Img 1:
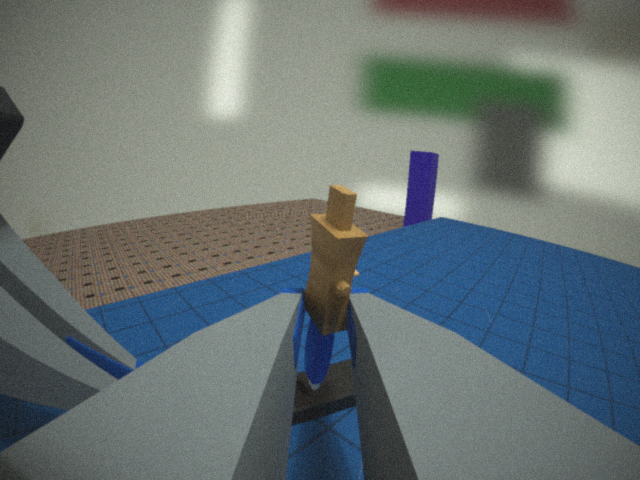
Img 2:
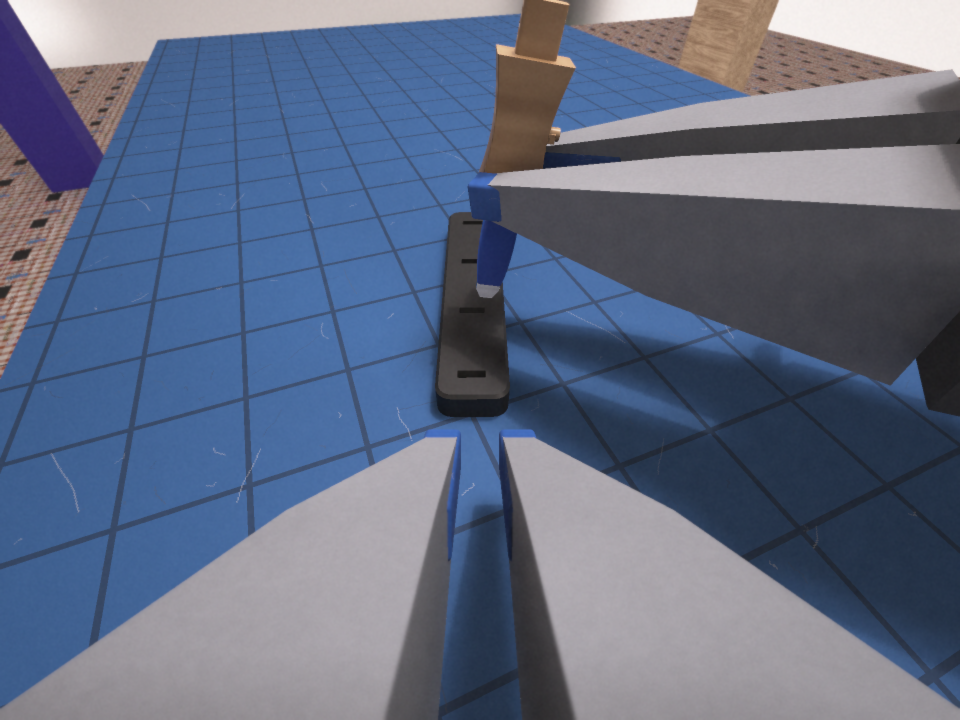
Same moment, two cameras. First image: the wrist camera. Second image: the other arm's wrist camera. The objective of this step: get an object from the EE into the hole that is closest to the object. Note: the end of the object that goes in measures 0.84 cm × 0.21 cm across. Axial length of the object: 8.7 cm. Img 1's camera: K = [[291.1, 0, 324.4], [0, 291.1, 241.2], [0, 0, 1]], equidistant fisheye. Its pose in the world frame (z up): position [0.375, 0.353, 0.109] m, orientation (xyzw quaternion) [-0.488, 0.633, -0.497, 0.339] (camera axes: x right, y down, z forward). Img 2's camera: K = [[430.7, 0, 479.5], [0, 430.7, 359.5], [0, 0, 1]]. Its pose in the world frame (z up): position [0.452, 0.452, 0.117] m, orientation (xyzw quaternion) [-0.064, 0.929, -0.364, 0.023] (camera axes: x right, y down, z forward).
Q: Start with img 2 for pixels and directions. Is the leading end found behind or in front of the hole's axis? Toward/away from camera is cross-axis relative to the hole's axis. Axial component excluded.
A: Behind
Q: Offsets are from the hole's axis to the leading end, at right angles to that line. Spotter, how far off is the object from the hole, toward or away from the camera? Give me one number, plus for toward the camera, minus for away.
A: -2.6 mm
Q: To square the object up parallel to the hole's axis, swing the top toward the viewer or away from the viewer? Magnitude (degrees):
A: 0 degrees
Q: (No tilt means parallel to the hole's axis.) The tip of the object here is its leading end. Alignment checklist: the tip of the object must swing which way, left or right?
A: right
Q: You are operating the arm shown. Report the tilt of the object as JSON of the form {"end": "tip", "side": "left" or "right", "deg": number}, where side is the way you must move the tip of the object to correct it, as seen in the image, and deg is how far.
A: {"end": "tip", "side": "right", "deg": 9}
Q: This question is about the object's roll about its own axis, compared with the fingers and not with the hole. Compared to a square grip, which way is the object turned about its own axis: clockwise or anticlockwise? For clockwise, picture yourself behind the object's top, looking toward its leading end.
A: Anticlockwise
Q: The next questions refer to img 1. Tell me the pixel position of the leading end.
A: [312, 386]
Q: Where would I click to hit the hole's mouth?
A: [302, 387]
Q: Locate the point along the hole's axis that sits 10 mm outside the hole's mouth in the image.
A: [302, 371]
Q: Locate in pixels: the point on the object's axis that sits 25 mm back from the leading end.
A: [318, 348]
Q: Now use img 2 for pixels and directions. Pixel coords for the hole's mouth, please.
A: [472, 310]
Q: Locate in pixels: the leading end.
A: [485, 296]
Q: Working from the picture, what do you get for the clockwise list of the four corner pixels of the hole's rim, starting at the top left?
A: [459, 307], [484, 307], [484, 312], [459, 312]
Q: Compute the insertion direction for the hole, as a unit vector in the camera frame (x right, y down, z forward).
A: [0.00, 0.68, 0.73]
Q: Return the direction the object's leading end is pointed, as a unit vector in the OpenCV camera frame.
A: [-0.15, 0.68, 0.72]
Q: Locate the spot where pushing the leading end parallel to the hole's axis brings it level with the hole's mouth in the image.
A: [485, 305]
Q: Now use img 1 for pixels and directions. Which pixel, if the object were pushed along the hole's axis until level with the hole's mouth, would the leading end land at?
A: [311, 393]
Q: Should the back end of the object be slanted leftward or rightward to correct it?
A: It should be slanted leftward.
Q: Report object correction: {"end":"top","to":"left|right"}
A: {"end":"top","to":"left"}
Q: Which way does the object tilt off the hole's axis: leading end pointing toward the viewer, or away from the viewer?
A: Away
